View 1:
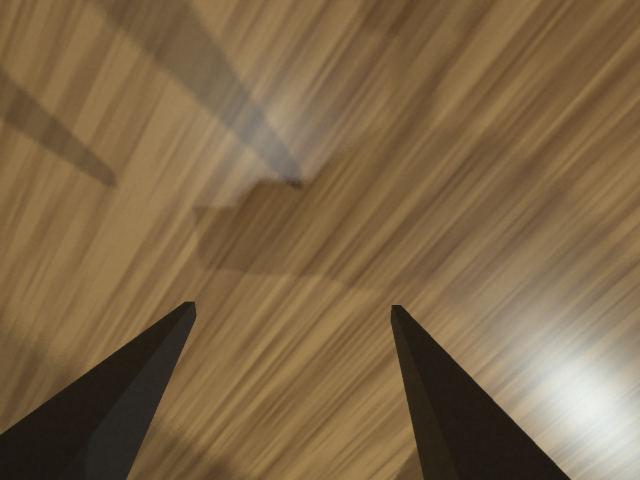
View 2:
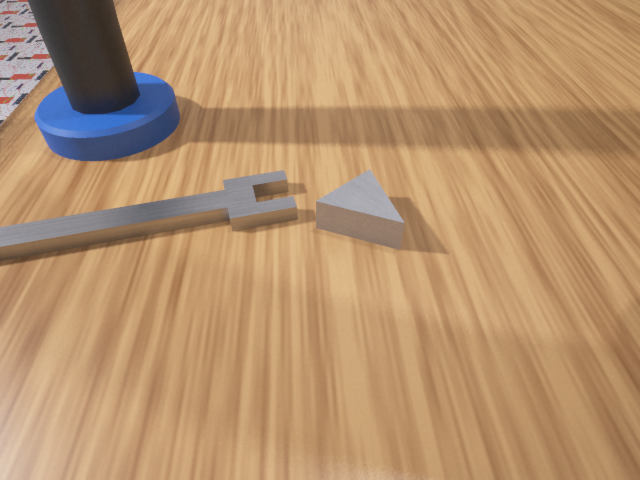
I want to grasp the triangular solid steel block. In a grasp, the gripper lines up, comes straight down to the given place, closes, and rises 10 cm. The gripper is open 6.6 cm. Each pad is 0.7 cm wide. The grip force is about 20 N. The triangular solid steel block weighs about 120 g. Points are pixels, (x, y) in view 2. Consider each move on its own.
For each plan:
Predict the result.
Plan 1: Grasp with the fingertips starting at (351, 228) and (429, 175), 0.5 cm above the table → A finger hits the triangular solid steel block on the way in.
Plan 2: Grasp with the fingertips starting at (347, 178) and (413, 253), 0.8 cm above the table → It's held firmly, and lifts cleanly.
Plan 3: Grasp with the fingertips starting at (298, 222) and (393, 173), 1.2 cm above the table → It's held firmly, and lifts cleanly.
